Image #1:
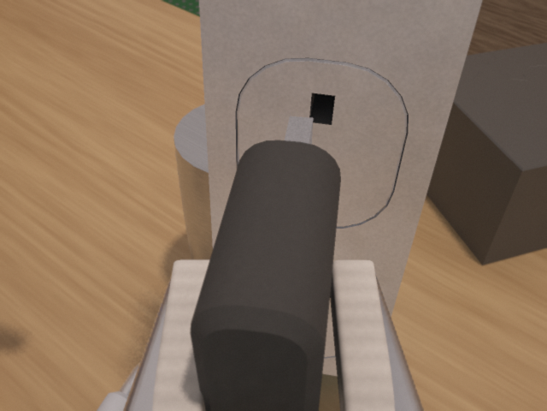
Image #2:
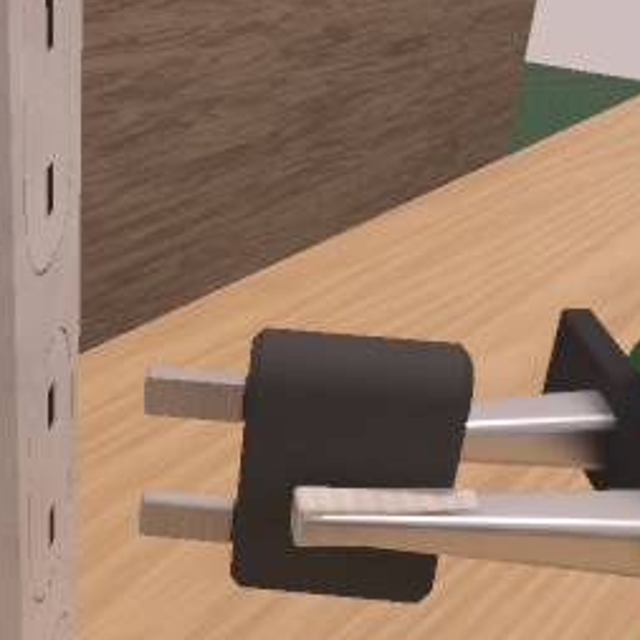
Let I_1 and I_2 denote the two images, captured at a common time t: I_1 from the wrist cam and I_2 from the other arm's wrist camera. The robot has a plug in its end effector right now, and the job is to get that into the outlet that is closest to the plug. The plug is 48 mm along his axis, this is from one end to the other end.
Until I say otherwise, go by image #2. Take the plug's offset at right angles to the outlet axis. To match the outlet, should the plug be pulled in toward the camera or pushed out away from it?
Pushed out

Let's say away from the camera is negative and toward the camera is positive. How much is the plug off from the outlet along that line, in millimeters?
+4.3 mm

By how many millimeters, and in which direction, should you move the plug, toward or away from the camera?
4.3 mm away from the camera

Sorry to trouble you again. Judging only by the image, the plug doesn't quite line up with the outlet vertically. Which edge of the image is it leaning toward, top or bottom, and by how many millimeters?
Top, 3.7 mm
